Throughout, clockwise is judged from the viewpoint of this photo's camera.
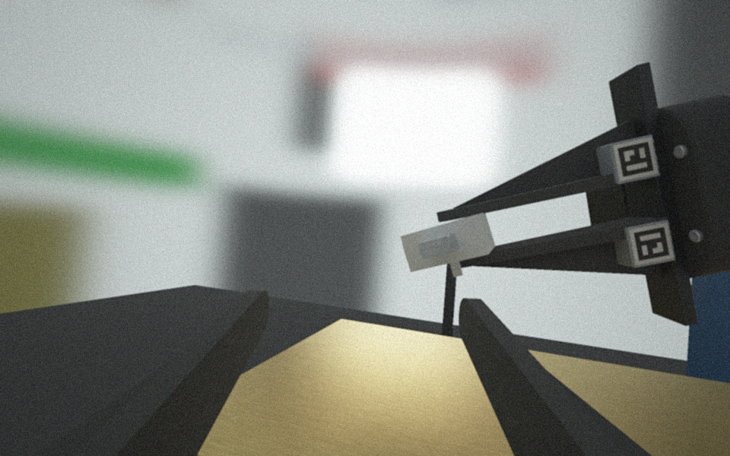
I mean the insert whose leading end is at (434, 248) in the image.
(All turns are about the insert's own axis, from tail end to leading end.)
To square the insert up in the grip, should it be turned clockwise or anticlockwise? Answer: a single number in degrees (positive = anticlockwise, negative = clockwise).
-5.5

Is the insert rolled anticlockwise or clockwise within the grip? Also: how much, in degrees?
5.5° anticlockwise
